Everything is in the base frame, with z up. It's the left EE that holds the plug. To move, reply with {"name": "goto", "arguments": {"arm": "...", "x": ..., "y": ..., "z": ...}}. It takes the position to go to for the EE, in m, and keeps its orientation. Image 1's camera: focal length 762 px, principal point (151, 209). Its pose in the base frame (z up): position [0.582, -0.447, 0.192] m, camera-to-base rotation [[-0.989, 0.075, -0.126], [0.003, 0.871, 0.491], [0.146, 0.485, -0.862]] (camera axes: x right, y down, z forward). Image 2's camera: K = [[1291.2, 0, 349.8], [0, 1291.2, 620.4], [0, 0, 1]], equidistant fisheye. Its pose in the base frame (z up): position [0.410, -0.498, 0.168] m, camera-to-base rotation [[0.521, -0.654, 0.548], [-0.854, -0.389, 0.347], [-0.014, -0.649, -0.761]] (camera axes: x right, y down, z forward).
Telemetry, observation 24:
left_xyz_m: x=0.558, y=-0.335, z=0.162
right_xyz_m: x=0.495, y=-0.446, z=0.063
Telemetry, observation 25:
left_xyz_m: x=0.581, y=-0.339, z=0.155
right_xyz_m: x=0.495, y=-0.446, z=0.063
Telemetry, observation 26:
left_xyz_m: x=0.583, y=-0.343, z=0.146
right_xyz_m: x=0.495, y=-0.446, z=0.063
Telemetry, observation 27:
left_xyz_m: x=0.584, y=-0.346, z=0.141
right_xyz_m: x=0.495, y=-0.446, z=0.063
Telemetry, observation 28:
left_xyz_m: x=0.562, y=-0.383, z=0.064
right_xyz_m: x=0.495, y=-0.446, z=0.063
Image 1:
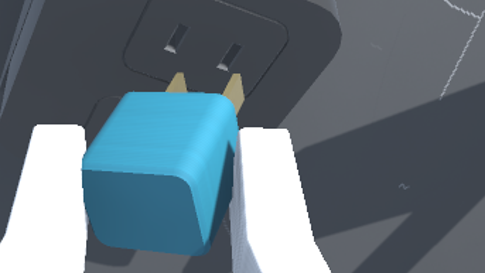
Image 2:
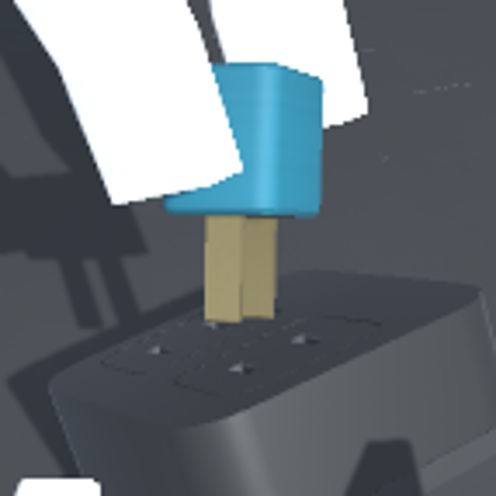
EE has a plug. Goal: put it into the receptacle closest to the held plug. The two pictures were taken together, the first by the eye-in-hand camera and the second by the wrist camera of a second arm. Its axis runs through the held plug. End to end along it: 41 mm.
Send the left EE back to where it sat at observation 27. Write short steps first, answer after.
Now at x=0.562, y=-0.383, z=0.064
Move by x=0.022, y=0.037, z=0.077
x: 0.562 + 0.022 = 0.584
y: -0.383 + 0.037 = -0.346
z: 0.064 + 0.077 = 0.141
=> {"name": "goto", "arguments": {"arm": "left", "x": 0.584, "y": -0.346, "z": 0.141}}

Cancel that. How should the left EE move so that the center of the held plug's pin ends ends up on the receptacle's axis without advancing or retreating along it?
{"name": "goto", "arguments": {"arm": "left", "x": 0.564, "y": -0.387, "z": 0.065}}

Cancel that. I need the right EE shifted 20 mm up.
{"name": "goto", "arguments": {"arm": "right", "x": 0.495, "y": -0.446, "z": 0.083}}
